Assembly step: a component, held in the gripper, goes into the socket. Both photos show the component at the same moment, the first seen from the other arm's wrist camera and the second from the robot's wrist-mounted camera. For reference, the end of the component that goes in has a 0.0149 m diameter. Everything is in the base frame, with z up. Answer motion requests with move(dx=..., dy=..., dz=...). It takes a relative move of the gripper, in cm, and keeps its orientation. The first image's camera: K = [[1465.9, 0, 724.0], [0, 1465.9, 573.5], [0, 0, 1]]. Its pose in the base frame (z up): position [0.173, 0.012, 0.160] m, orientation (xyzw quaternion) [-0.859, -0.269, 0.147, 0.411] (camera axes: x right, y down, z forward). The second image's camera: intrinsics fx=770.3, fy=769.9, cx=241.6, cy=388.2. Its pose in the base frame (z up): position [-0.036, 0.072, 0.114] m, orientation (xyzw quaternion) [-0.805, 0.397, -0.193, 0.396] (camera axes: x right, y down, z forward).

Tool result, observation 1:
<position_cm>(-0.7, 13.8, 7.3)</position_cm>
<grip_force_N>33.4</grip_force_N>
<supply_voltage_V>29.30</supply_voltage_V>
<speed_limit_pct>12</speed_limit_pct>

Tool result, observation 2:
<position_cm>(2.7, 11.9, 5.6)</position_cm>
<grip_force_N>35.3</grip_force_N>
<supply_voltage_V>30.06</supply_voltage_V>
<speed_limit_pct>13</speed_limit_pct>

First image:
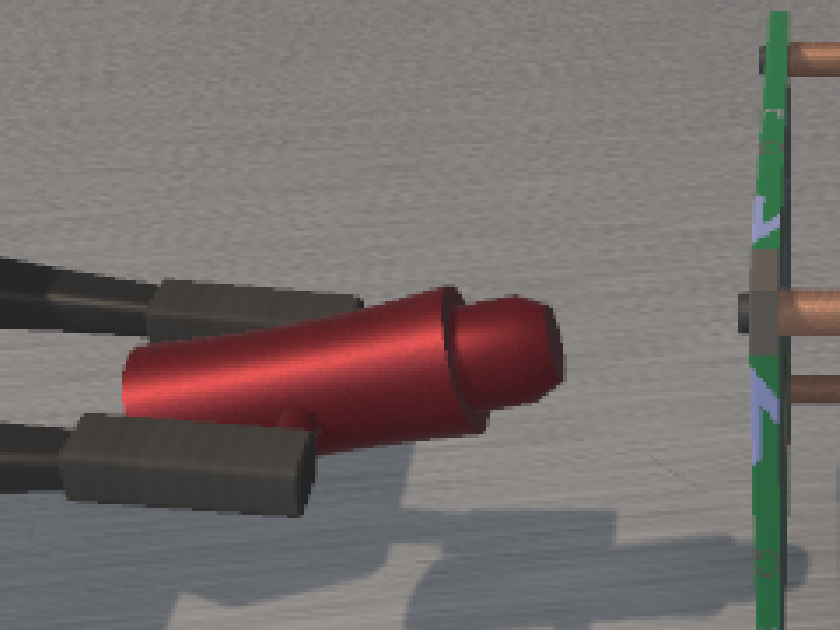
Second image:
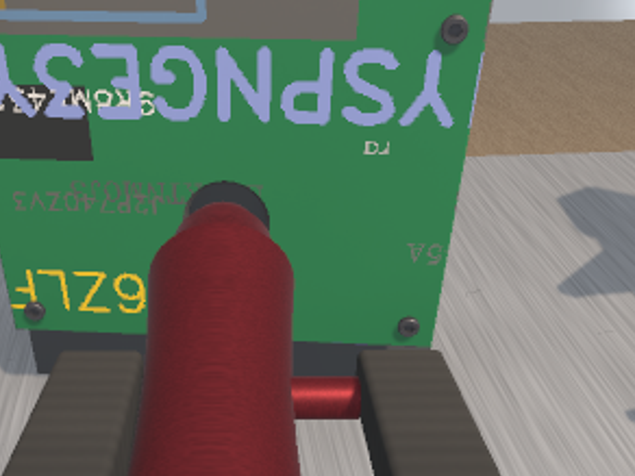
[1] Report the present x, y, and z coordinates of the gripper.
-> (2.7, 11.9, 5.6)
